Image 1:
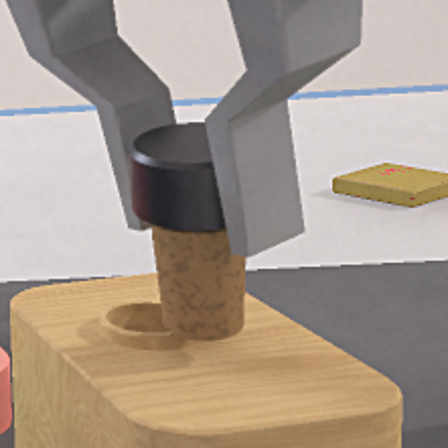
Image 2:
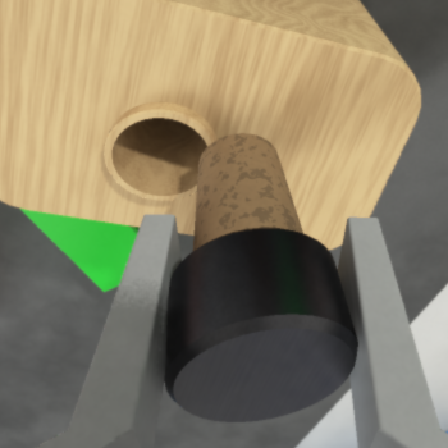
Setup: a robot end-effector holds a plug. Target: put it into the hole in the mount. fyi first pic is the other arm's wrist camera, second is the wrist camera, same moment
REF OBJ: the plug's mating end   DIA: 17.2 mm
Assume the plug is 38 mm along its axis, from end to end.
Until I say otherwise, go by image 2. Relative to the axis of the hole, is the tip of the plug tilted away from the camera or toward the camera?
toward
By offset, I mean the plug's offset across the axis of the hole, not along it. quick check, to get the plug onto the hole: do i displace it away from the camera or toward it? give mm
away from the camera, 2.4 mm
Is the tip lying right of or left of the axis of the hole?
right
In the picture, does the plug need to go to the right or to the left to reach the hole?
It needs to go to the left.
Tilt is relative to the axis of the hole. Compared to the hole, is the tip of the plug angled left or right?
Left.
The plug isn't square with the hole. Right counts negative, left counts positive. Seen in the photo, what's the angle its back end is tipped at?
-5°
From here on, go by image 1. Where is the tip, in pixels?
[203, 322]
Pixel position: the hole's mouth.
[151, 317]
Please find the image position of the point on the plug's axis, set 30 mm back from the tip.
[196, 179]
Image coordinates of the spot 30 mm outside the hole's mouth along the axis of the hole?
[148, 174]
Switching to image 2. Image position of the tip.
[239, 164]
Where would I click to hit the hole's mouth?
[161, 158]
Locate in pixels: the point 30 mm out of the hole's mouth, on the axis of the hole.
[131, 294]
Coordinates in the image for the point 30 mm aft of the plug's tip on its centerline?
[258, 319]
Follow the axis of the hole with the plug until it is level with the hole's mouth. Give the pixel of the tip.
[239, 154]
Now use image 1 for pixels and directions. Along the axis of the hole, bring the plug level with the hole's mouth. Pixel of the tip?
[203, 338]
